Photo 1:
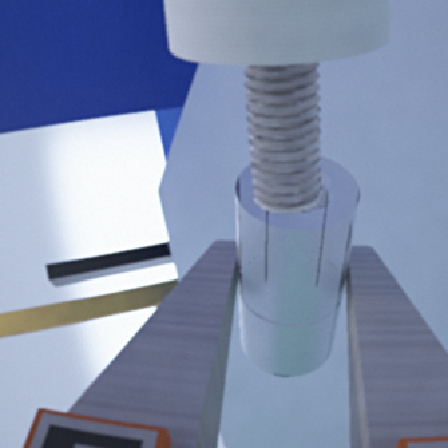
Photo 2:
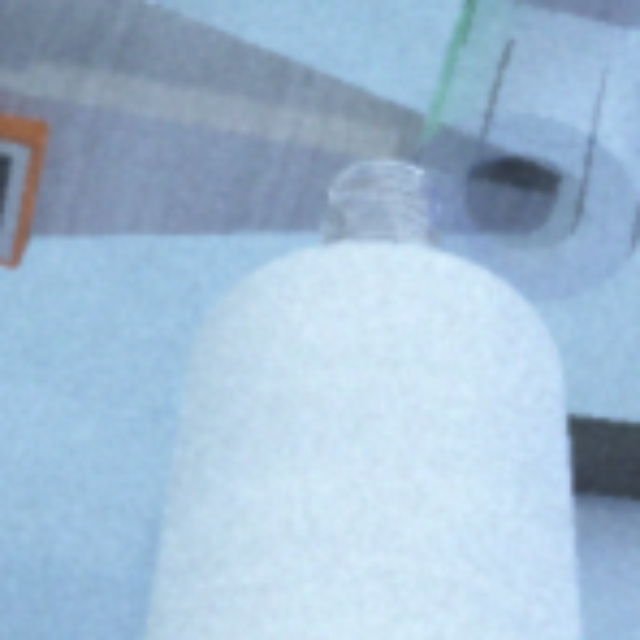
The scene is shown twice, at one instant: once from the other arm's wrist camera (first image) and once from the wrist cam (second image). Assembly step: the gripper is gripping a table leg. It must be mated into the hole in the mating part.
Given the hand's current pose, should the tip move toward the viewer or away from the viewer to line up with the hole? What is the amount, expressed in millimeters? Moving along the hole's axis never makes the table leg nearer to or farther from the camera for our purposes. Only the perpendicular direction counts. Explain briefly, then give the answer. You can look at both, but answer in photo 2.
Photo 2: tip at (382, 205), hole at (521, 211)
Photo 1: tip at (287, 196), hole at (297, 187)
Let g be the gap along the axis, d the offset away from photo 2's camera, and s the offset to the right in photo 2
s ≈ -11.7 mm
In photo 2 it looks 2.0 mm out along the axis: 0.63 g + 0.78 d + 0.05 s = 2.0
In photo 1 it looks -1.4 mm across the axis (right is positive): 0.99 d - 0.12 s = -1.4
Solving: g = 7.6 mm, d = -2.8 mm
Answer: Away, 2.8 mm

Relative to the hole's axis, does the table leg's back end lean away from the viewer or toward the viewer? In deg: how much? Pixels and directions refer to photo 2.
Toward, 4°

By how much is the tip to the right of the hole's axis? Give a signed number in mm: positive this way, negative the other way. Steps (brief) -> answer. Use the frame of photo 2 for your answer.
Tip at (382, 205), hole at (521, 211)
Gap along the axis ≈ 7.6 mm
Pushed straight in, it lands at (399, 151)
Its miss has a component of 133.4 px to the left
Scale that way ≈ 11.4 px/mm
Offset = 133.4 / 11.4 = 11.7 mm
Answer: -11.7
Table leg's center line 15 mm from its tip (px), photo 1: (282, 97)
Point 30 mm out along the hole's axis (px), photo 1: (309, 19)
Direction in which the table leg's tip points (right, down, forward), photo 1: [0.04, 0.89, 0.46]
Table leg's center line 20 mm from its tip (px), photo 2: (375, 363)
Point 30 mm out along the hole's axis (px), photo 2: (464, 457)
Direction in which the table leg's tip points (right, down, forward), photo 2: [0.03, -0.70, 0.71]
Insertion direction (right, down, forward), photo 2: [0.21, -0.72, 0.67]
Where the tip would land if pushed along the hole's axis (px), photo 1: (285, 235)

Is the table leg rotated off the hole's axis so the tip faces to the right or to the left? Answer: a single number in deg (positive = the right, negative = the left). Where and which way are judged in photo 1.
5
